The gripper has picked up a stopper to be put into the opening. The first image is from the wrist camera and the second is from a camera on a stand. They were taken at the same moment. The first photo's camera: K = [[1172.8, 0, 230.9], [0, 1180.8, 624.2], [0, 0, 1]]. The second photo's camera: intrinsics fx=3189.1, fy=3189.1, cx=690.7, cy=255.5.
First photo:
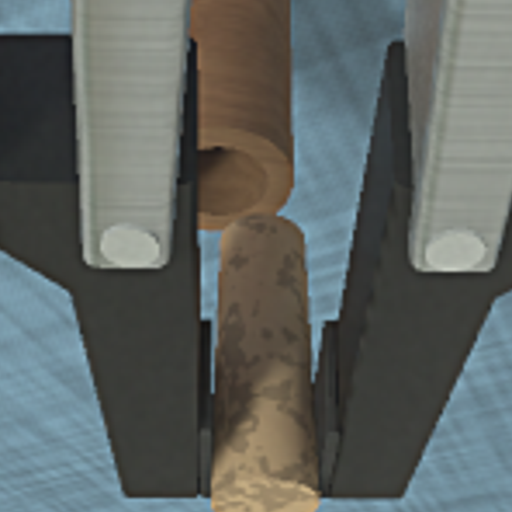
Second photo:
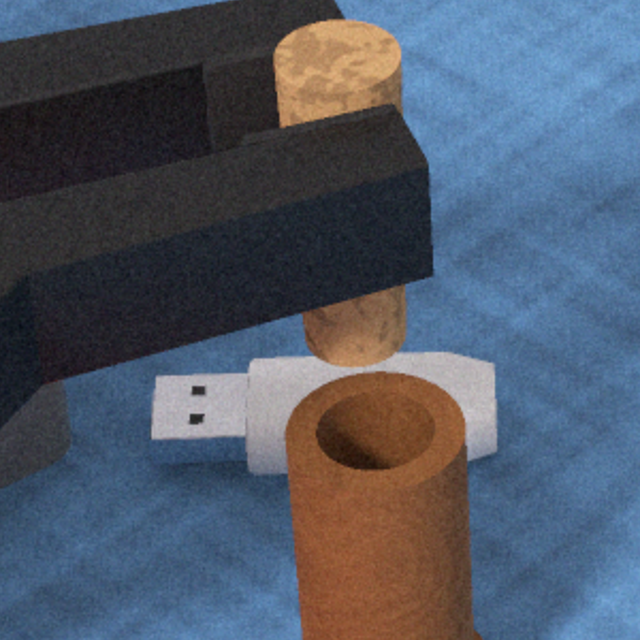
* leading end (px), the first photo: (262, 242)
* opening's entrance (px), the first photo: (219, 182)
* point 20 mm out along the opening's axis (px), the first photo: (218, 317)
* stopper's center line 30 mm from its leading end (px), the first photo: (264, 458)
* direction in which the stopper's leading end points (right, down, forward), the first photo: [0.00, -0.94, 0.34]
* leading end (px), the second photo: (355, 334)
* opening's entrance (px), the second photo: (375, 430)
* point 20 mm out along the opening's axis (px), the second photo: (366, 283)
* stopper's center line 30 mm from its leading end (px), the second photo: (340, 103)
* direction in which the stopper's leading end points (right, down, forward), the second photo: [-0.02, 0.78, 0.63]
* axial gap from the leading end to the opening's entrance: 8.9 mm
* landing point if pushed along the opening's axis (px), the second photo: (359, 398)
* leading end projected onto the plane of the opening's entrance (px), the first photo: (262, 183)

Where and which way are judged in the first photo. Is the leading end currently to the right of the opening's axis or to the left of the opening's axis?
right

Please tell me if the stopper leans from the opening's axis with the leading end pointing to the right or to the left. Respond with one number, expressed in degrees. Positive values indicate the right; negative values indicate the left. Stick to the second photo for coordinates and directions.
0

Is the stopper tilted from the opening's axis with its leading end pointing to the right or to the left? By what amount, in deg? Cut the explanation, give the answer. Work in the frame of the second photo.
0°
